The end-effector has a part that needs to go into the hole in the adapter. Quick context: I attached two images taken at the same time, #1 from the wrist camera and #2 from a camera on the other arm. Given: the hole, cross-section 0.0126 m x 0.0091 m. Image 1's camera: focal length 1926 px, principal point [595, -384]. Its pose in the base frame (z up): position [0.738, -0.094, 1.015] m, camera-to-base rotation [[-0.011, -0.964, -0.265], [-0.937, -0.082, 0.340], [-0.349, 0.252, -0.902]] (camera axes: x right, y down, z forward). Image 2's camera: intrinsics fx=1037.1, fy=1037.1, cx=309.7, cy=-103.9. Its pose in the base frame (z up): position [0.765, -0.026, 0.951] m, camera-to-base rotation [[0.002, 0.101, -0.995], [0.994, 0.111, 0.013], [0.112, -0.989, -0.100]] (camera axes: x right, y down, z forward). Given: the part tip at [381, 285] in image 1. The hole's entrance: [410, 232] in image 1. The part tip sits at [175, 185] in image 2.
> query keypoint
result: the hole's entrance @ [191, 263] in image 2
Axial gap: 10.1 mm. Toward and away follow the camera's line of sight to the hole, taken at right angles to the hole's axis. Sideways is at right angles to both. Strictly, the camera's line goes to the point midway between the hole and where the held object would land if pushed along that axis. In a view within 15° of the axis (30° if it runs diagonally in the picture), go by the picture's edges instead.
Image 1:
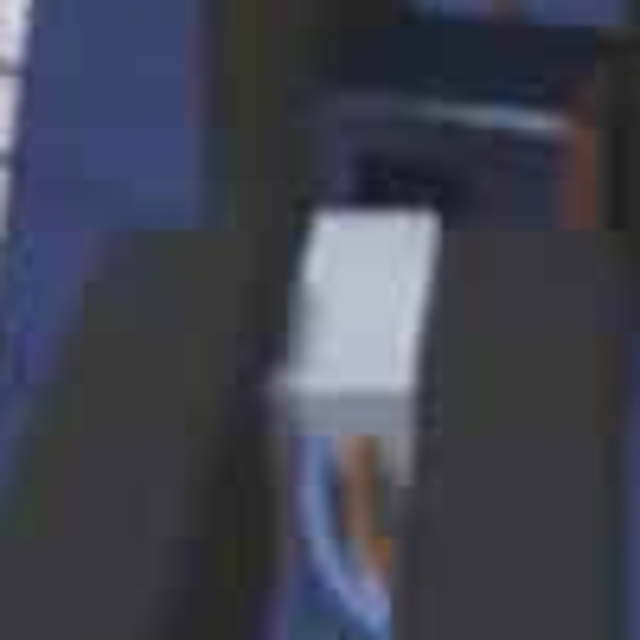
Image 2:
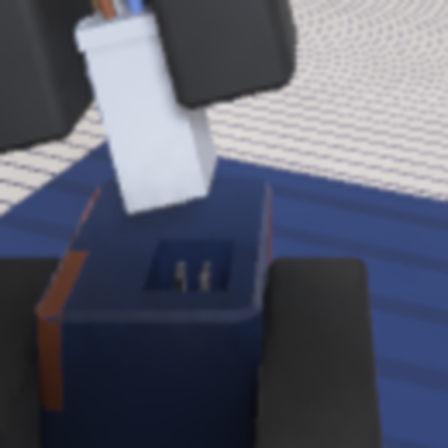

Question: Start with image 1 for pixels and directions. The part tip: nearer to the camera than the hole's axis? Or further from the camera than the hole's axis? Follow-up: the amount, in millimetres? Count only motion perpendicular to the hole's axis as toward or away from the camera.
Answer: 2 mm nearer
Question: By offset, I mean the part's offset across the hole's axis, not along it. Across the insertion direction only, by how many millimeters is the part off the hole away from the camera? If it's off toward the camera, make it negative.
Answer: -2 mm
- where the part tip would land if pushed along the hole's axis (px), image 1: [426, 211]
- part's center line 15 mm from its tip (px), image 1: [354, 426]
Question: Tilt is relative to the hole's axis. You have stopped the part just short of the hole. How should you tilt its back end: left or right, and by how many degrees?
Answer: Left, 13°
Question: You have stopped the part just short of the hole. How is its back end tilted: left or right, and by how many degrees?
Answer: Right, 13°
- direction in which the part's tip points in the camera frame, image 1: [0.01, -0.28, 0.96]
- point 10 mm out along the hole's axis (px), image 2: [190, 178]
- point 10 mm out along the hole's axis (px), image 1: [365, 307]
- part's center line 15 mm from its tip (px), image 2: [141, 54]
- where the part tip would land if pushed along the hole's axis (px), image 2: [176, 272]
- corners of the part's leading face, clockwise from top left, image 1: [318, 213], [436, 212], [442, 355], [327, 355]
